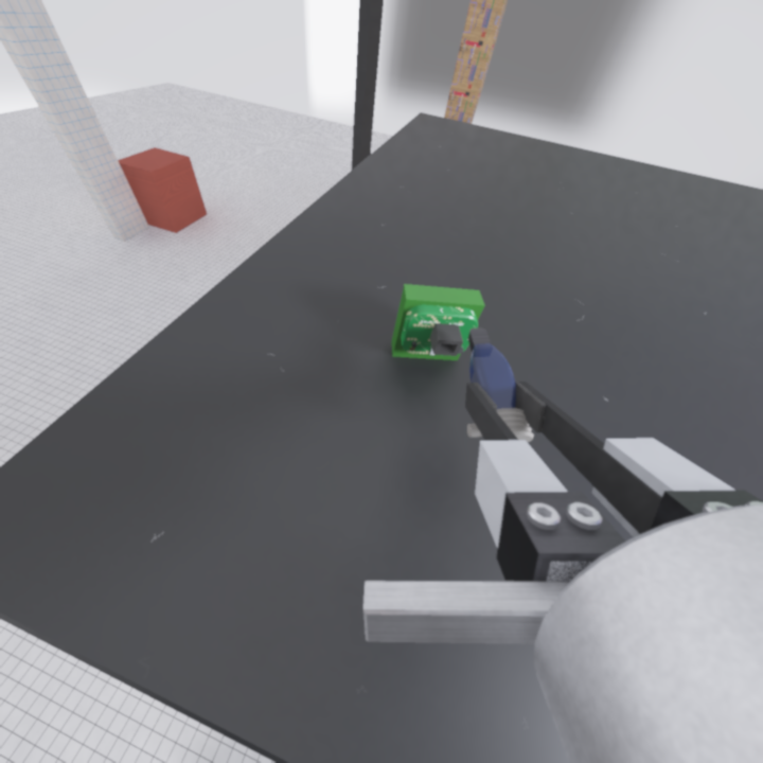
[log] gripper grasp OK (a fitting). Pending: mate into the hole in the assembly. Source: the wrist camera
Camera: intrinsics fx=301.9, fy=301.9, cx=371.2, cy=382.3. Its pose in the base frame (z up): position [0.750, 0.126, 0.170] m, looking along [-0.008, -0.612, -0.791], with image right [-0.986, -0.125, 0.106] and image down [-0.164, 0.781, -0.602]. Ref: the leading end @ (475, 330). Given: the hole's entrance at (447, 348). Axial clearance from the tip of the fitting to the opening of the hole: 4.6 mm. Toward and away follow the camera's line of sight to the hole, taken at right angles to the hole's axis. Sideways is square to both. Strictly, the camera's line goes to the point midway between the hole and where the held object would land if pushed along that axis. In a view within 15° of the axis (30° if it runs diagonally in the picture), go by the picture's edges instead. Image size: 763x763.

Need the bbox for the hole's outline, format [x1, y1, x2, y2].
[438, 343, 457, 352]
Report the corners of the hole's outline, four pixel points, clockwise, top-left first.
(441, 343), (457, 344), (453, 352), (438, 351)
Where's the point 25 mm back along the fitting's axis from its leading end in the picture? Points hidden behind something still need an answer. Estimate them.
(486, 364)
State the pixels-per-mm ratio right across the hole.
1.6
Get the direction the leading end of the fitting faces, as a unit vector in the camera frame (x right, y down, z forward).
[-0.02, -0.80, 0.61]
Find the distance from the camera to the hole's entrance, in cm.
19.7 cm
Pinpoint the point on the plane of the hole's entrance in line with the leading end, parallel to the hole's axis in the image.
(473, 325)
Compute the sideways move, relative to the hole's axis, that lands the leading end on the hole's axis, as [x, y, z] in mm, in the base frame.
[9.1, 1.3, -20.0]
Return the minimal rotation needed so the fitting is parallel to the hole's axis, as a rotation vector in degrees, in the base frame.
[0, 0, 0]
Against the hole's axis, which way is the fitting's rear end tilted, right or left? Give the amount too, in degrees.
right, 0.2°
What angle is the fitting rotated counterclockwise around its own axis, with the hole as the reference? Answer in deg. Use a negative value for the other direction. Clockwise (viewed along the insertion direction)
9.3
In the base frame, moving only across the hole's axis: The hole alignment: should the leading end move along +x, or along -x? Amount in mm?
+x, 9.1 mm
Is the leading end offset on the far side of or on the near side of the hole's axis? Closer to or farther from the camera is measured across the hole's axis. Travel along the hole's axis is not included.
near side
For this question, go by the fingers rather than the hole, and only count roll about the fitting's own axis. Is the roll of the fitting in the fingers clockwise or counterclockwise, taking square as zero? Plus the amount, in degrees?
counterclockwise, 0.1°
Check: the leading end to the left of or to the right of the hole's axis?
right
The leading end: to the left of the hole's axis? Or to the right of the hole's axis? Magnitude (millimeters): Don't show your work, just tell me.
right, 17.8 mm
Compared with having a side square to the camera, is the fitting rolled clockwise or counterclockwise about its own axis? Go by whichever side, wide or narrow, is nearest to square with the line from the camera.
clockwise
